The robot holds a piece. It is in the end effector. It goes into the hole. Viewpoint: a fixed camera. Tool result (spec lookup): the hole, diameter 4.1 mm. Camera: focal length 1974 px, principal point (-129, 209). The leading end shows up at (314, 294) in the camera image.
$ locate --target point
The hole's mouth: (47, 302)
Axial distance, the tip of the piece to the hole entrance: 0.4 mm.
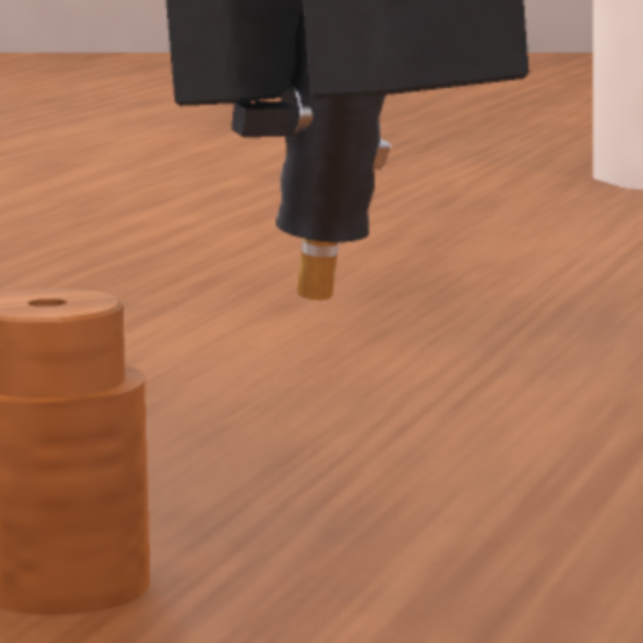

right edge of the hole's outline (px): (67, 302)
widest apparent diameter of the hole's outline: 40 px
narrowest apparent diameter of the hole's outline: 8 px
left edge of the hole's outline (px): (27, 303)
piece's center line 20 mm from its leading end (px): (336, 101)
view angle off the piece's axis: 70.8°
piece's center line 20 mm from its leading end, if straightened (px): (311, 96)
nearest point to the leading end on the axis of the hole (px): (47, 298)
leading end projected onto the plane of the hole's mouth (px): (314, 298)
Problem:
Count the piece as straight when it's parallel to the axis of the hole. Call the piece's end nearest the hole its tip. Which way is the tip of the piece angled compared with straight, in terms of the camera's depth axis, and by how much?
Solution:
Away from the camera, 8.1°
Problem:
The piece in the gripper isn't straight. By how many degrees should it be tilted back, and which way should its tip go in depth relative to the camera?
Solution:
8.1°, tip toward the camera
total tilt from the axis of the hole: 10.1°
